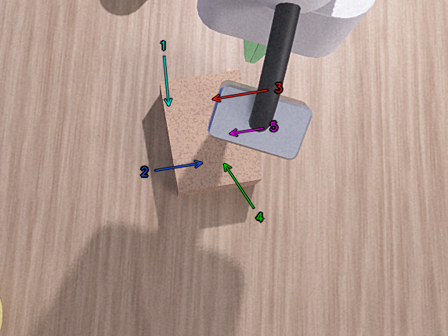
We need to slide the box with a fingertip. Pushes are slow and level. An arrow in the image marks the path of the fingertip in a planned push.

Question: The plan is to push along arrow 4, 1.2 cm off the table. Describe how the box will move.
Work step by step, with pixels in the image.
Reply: The push goes from (253, 207) to (224, 164).
In the image, it goes mostly up.
The center of mass is at (208, 134).
The push's line passes through the center of mass.
Pushing up, through the center of mass, slides it with almost no turn.
Answer: It slides along with almost no turn.
